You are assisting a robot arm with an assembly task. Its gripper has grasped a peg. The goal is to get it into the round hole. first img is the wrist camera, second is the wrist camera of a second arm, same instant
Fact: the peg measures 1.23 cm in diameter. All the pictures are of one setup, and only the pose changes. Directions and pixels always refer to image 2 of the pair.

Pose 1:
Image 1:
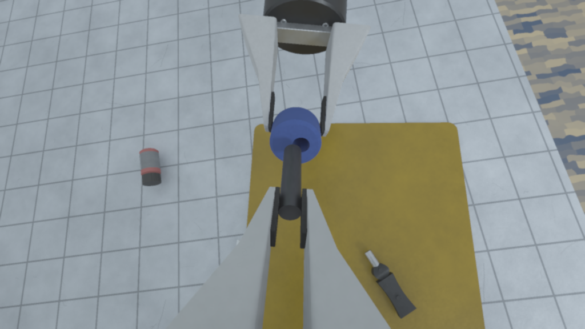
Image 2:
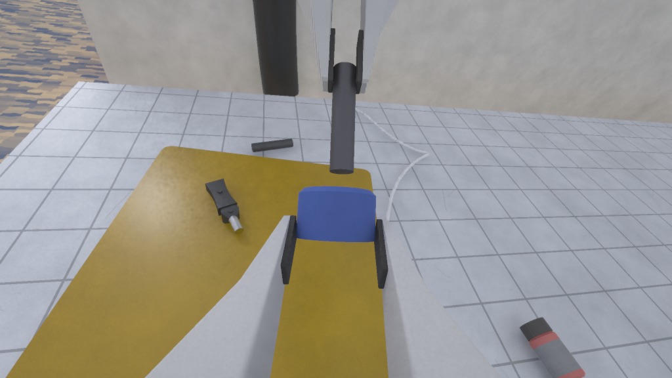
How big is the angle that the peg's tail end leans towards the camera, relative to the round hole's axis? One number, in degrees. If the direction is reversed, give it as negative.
-3
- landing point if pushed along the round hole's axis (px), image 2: (340, 190)

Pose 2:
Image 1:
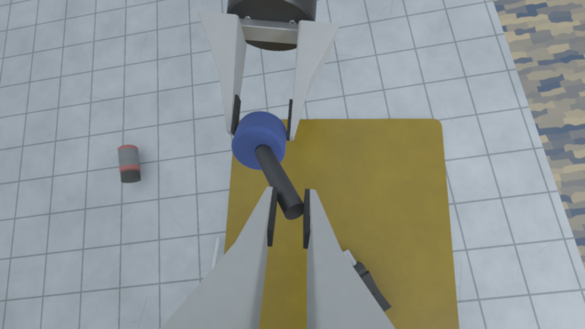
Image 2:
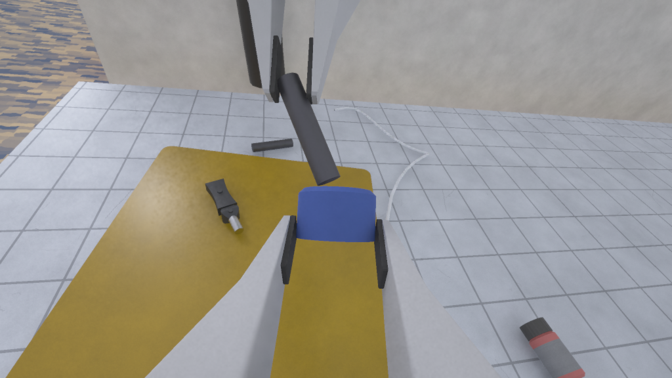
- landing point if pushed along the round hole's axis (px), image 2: (328, 189)

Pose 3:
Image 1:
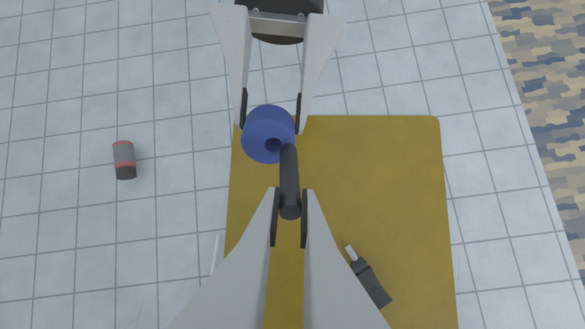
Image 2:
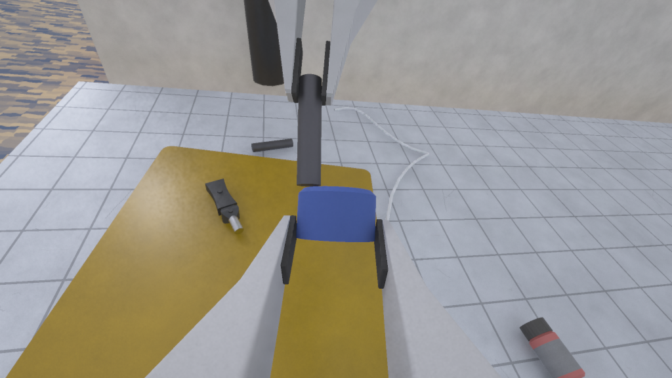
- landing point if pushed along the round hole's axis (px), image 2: (308, 189)

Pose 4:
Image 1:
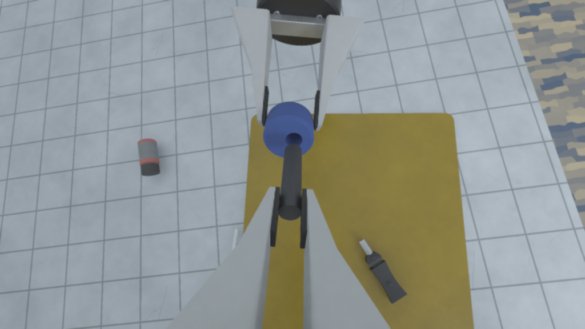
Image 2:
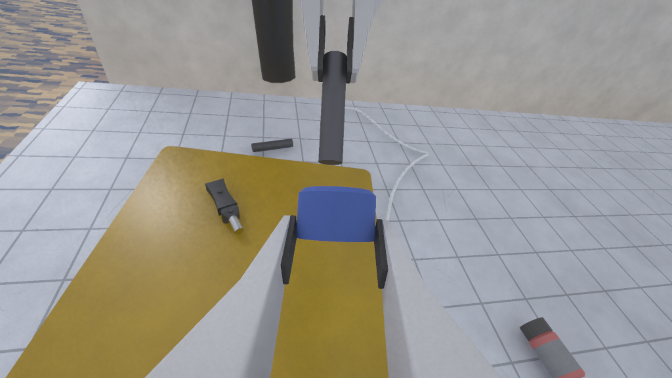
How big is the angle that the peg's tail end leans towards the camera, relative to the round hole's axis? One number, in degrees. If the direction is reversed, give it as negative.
0
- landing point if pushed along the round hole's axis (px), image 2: (329, 190)

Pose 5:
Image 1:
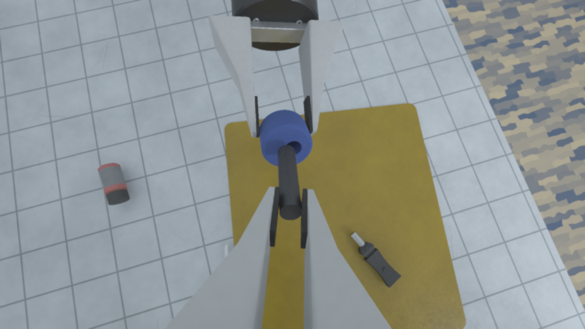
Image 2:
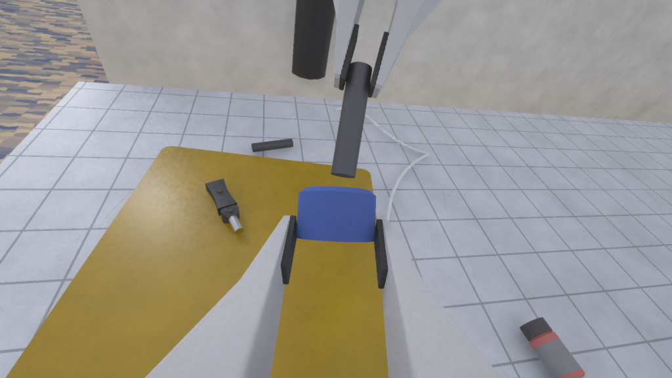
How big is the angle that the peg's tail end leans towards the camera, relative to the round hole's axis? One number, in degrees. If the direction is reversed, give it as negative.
1
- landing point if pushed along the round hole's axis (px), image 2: (342, 190)
